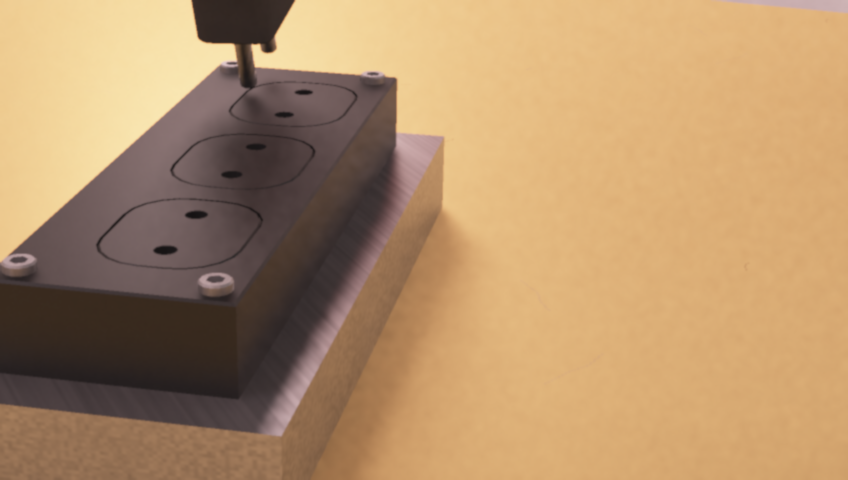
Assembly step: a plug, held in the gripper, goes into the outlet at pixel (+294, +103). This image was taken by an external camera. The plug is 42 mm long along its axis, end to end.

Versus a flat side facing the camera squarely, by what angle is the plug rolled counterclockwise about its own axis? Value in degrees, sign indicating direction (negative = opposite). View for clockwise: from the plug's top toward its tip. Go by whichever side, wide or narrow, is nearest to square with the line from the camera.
-20

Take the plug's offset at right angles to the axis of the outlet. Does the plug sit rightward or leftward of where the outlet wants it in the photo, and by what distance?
Leftward, 8.7 mm

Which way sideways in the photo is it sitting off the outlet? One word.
left

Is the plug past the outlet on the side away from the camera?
Yes

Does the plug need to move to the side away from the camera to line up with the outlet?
No

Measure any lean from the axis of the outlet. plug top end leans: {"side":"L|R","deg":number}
{"side":"L","deg":6}

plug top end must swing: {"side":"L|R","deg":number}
{"side":"R","deg":6}

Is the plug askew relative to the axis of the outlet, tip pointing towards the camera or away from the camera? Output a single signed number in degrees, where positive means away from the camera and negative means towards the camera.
11
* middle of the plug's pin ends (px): [259, 67]
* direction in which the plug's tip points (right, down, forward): [0.07, 0.82, 0.56]
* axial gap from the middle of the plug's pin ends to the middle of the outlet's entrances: 3.7 mm
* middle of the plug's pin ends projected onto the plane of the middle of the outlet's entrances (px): [259, 81]
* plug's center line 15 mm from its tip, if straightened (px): [258, 11]
